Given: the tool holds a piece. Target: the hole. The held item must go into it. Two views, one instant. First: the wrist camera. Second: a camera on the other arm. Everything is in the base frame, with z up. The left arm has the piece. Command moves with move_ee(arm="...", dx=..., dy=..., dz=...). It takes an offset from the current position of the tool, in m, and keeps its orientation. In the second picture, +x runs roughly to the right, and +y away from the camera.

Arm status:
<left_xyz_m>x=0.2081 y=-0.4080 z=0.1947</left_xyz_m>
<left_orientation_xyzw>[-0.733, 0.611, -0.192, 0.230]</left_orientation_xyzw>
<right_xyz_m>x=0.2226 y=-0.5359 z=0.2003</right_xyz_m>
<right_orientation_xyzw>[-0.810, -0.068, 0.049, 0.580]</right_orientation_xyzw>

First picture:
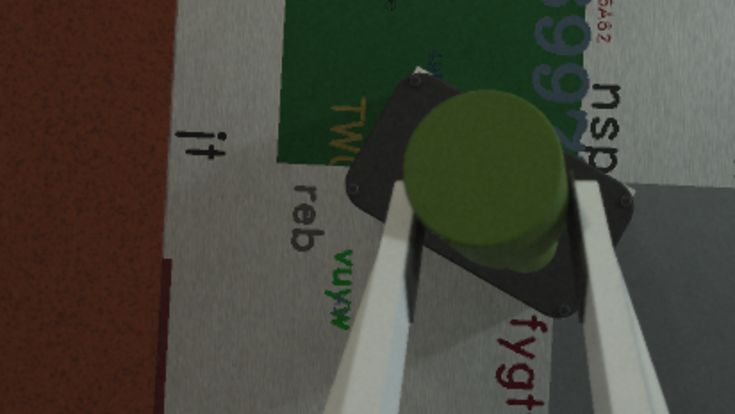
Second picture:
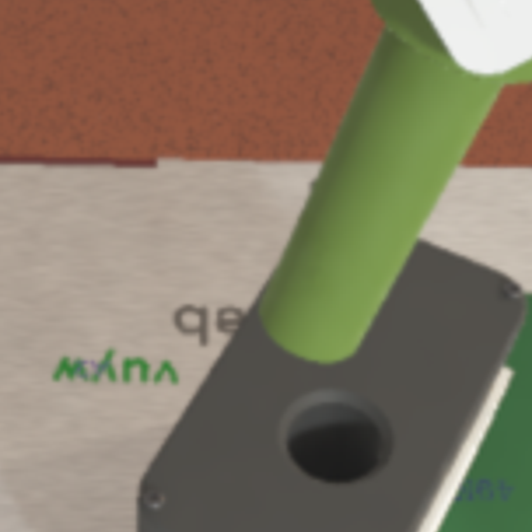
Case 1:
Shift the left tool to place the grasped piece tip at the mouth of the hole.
move_ee(arm="left", dx=0.0111, dy=0.0021, dz=-0.0387)

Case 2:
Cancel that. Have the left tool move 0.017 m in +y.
move_ee(arm="left", dx=0.0000, dy=0.0170, dz=0.0000)

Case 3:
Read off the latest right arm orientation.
[-0.810, -0.068, 0.049, 0.580]
